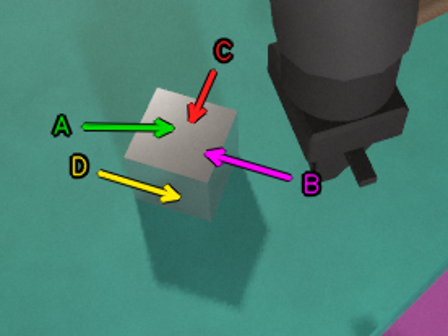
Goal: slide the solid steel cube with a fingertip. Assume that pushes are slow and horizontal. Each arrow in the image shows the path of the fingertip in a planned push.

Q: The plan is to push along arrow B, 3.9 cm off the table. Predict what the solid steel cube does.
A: It slides along with almost no turn.
